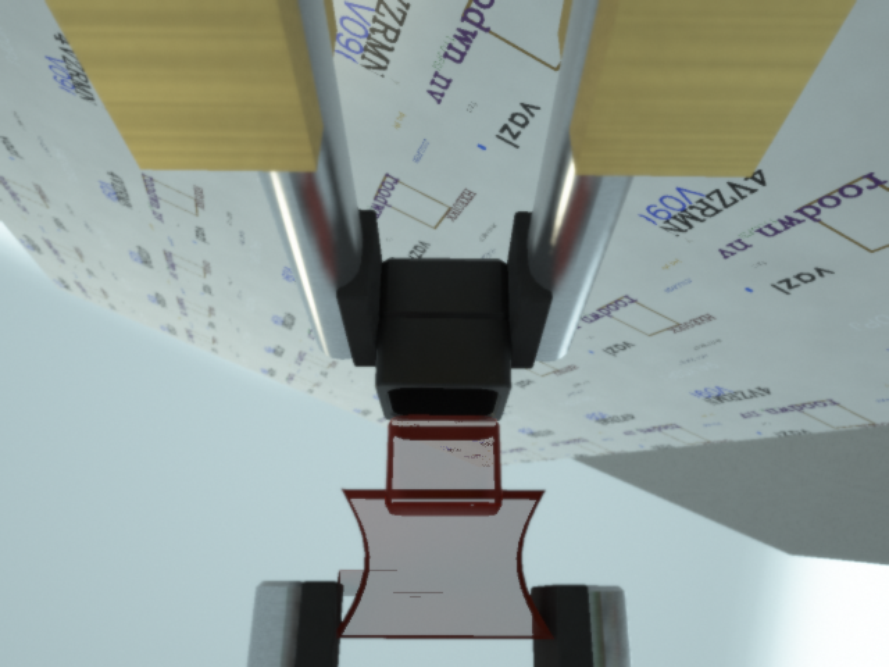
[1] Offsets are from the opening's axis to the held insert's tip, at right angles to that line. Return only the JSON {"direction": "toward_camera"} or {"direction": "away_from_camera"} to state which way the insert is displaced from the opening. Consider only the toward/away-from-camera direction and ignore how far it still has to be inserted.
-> {"direction": "toward_camera"}

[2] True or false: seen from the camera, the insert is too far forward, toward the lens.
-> True
